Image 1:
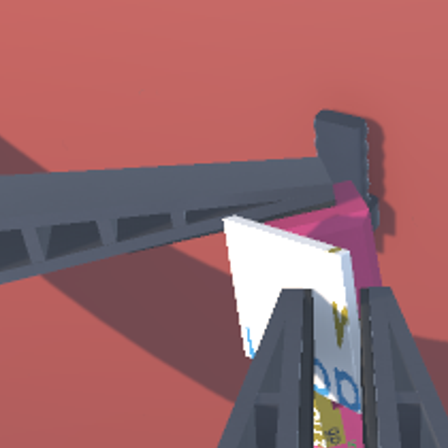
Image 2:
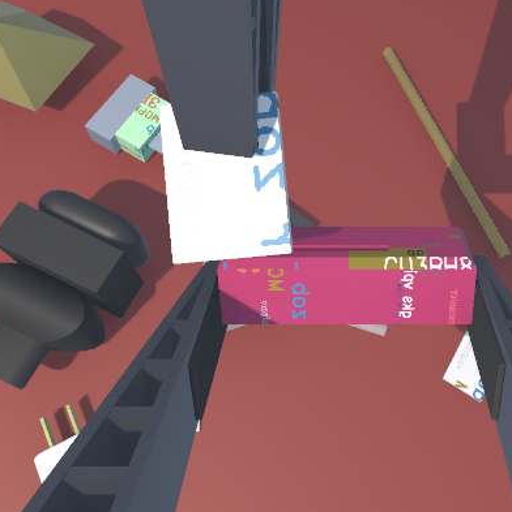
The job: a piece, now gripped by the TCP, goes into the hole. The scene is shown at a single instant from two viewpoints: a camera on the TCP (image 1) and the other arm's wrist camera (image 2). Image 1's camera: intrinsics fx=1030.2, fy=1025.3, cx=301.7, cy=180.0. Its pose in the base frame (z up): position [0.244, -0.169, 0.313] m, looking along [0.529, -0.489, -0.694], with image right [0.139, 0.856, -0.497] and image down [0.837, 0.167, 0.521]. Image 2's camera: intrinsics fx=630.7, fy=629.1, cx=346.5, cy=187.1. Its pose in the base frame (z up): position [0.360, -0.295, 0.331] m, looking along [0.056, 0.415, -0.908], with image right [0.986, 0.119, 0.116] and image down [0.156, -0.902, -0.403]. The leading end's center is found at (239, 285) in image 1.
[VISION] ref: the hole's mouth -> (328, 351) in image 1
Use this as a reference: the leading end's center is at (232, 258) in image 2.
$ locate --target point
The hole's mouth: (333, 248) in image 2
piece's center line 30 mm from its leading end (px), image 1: (347, 330)
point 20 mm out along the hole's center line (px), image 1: (352, 415)
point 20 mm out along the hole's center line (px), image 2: (332, 163)
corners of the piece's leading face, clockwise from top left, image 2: (173, 264), (177, 263), (293, 252), (291, 253)
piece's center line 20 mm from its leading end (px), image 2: (223, 158)
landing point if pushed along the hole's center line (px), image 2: (234, 278)
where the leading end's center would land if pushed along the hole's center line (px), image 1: (236, 273)
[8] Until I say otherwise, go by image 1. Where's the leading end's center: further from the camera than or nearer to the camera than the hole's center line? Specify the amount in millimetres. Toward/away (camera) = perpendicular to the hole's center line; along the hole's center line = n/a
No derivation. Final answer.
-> nearer, 21 mm
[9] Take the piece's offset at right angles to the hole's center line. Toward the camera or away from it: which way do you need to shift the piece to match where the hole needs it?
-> Away
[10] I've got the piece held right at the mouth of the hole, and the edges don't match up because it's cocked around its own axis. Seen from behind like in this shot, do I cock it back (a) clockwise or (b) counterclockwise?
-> b
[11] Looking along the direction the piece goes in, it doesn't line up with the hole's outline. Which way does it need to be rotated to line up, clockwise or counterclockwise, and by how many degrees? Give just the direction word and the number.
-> counterclockwise 5.8
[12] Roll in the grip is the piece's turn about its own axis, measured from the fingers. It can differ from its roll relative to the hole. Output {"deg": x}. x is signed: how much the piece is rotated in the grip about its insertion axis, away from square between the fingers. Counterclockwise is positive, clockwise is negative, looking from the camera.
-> {"deg": 8.2}
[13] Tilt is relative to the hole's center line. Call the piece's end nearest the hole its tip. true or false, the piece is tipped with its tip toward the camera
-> false
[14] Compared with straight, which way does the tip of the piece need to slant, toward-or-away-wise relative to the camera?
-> Toward the camera
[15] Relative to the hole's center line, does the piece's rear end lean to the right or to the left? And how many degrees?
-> right, 26.0°
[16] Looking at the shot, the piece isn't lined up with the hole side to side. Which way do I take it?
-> Right
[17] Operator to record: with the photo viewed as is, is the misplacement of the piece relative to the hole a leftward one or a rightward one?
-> Leftward
